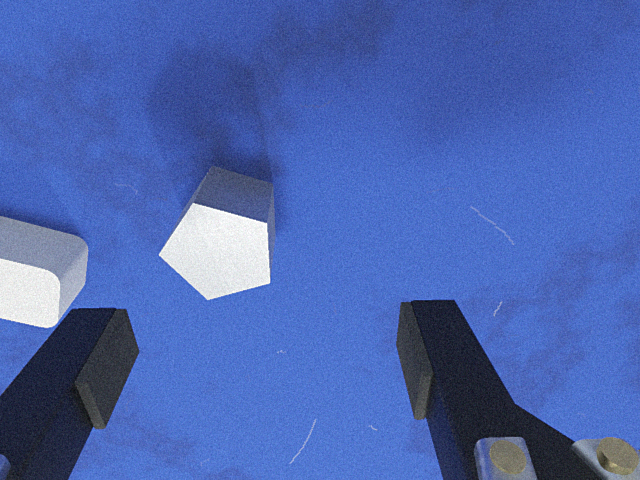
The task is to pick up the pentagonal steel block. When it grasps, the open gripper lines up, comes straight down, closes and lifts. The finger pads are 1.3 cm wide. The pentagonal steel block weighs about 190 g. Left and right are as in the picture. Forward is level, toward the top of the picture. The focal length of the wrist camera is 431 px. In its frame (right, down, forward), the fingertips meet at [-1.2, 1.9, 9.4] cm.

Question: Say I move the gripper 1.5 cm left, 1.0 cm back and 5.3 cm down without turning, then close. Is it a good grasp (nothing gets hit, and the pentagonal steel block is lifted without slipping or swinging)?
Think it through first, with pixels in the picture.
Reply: Open fingertips: [150, 243] and [322, 240]
Their height above the table: 1.9 cm
Way in: clear.
The fingers overlap it by 1.0 cm from their tips.
Width at the pads: 3.3 cm
Once gripped, the pads press on it head-on.
Weight: about 190 g
Center of mass: [227, 231], 0.2 cm horizontally from the middle of where it's gripped
The pads can hold that.
Answer: Yes

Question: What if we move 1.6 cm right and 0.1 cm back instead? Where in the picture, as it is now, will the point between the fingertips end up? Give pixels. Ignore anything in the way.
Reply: [342, 329]

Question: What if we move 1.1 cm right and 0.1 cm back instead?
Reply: [317, 329]
